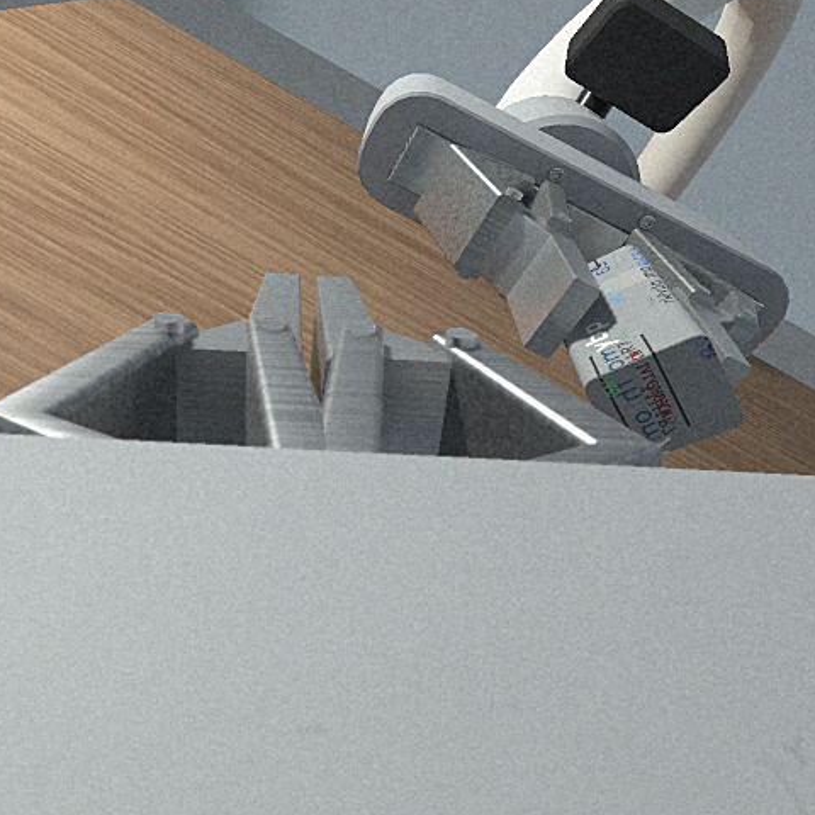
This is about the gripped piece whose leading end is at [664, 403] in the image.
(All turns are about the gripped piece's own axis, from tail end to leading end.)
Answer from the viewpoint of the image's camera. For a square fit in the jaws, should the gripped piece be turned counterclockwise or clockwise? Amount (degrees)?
32° counterclockwise
